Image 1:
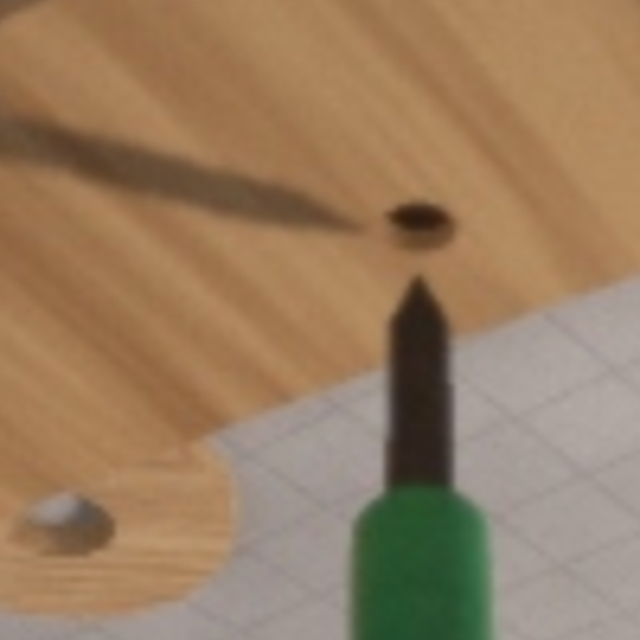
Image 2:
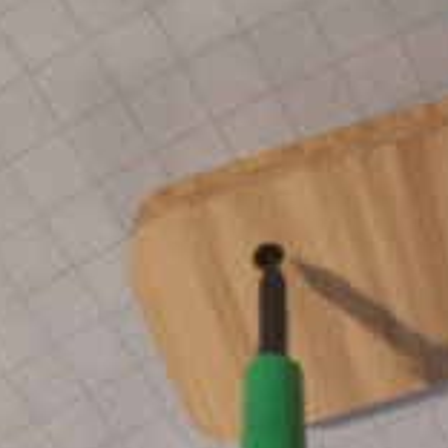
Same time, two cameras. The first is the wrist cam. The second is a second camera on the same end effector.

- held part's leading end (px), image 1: [418, 277]
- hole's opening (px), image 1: [418, 228]
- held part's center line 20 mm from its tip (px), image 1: [420, 445]
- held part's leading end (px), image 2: [272, 259]
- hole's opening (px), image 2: [269, 257]
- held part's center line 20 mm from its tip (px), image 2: [273, 335]
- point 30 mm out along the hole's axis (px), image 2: [285, 327]
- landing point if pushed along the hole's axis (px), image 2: [270, 252]
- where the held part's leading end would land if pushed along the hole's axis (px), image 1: [418, 237]
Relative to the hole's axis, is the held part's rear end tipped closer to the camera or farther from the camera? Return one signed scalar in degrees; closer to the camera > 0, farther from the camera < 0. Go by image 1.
15.4
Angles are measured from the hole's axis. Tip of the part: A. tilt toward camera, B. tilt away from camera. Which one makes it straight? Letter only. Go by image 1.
A
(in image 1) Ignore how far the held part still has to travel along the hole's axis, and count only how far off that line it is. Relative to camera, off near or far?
Far
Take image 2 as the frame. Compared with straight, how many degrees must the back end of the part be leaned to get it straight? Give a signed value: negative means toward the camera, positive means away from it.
-13.8°
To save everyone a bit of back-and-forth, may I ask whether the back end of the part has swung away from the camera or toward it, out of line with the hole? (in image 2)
Away
